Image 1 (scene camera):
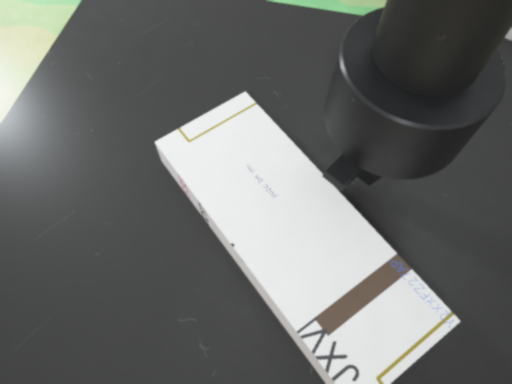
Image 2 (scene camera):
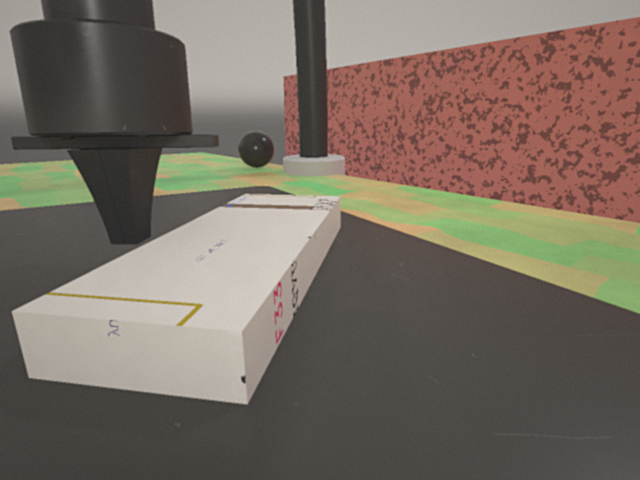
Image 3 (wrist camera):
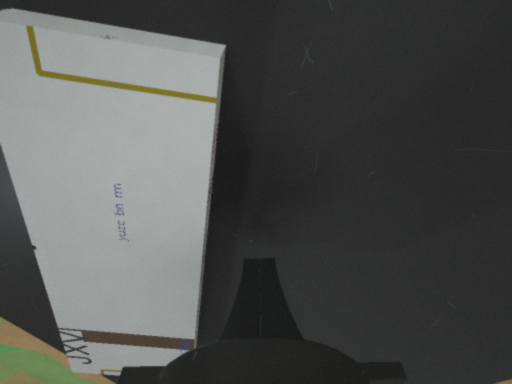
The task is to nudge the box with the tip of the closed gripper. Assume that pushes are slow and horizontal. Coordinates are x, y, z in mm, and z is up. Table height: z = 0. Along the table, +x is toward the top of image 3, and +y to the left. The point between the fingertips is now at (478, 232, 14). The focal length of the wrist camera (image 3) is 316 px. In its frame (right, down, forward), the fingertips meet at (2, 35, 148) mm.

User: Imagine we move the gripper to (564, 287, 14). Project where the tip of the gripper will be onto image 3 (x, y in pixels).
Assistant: (86, 78)

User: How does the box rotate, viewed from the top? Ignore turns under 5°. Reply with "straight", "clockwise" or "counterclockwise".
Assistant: counterclockwise

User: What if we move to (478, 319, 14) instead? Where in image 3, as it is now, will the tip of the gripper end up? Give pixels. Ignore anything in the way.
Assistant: (72, 268)

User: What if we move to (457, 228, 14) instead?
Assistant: (267, 296)
